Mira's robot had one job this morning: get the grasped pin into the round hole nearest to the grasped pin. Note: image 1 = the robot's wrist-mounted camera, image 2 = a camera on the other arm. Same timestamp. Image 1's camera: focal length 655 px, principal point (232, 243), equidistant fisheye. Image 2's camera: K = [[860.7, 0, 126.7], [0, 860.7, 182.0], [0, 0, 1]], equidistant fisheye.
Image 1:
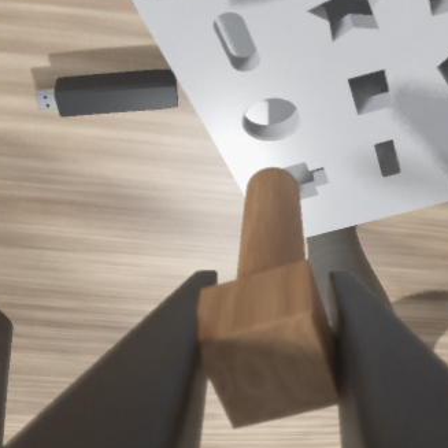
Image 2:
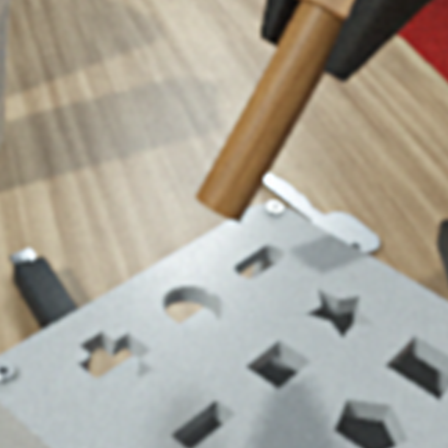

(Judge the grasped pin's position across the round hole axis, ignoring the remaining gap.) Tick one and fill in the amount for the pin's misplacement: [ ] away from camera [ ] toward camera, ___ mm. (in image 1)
Toward camera, 4 mm
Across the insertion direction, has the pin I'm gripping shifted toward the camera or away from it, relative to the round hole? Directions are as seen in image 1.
It has shifted toward the camera.
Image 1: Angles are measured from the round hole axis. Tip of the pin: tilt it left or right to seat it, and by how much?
Left by 3°
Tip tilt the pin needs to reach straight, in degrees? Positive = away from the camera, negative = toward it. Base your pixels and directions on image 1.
-29°
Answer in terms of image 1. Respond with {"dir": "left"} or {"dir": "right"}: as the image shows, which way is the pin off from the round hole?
{"dir": "left"}
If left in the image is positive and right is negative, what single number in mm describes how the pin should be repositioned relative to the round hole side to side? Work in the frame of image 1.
-2 mm
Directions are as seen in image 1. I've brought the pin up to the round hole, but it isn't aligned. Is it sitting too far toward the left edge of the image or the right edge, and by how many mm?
The left edge, 2 mm
